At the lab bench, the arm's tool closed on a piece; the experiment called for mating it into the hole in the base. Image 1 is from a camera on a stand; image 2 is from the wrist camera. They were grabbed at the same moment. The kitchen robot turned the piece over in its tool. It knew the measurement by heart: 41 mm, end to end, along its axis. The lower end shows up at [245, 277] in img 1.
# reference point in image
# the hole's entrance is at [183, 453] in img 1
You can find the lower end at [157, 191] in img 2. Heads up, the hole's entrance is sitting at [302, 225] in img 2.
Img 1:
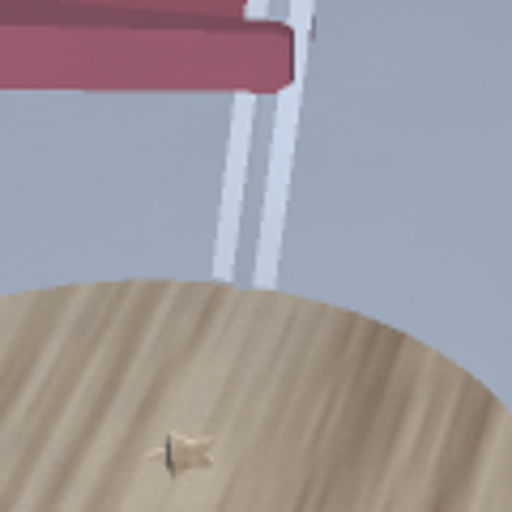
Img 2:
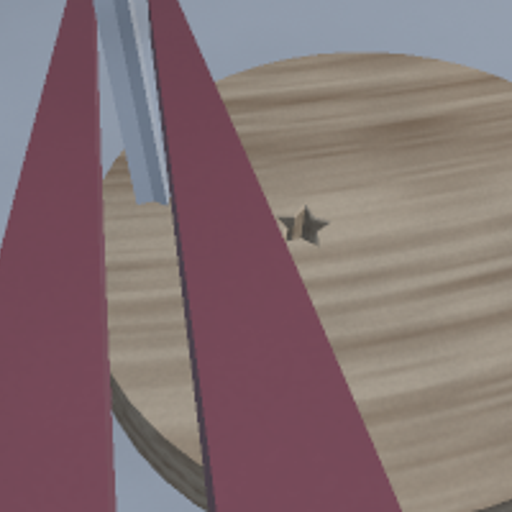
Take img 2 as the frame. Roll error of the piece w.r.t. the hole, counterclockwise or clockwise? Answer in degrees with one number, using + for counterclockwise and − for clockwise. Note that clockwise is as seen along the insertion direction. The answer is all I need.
0.0
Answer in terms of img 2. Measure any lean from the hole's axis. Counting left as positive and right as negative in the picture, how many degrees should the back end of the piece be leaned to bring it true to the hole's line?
-7.2°
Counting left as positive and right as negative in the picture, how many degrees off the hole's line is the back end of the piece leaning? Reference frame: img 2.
7.2°
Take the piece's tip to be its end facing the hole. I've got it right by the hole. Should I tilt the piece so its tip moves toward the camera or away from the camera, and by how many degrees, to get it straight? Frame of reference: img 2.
Tip away from the camera, 6.6°
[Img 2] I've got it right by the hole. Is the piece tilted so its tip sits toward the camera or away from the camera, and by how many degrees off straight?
Tip toward the camera, 6.6°
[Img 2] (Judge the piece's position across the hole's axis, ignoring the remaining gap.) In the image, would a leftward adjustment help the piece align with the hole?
No
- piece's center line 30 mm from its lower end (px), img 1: [273, 67]
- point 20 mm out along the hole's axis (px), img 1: [174, 318]
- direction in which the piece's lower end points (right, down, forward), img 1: [-0.12, 0.88, 0.46]
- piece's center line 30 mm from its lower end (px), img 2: [126, 35]
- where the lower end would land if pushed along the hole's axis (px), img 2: [159, 231]
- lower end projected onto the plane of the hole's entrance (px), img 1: [248, 345]
